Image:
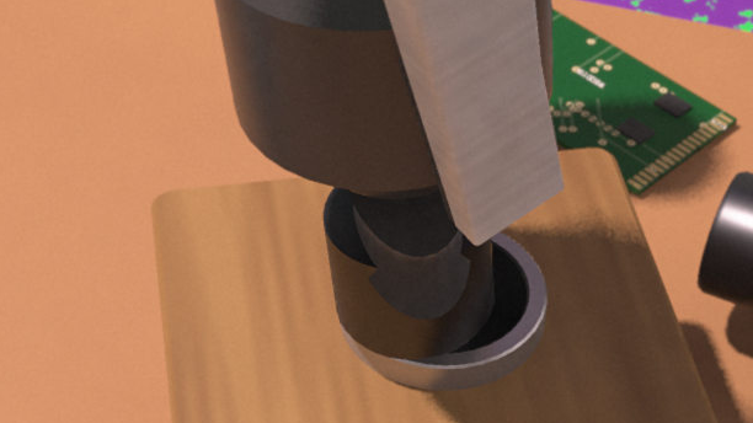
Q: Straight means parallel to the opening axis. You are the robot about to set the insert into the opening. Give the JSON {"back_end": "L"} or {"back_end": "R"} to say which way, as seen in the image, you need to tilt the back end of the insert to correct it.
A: {"back_end": "R"}
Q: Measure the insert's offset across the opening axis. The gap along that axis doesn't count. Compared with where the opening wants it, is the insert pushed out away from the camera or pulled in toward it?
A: Pulled in
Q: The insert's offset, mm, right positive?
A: -4.6 mm
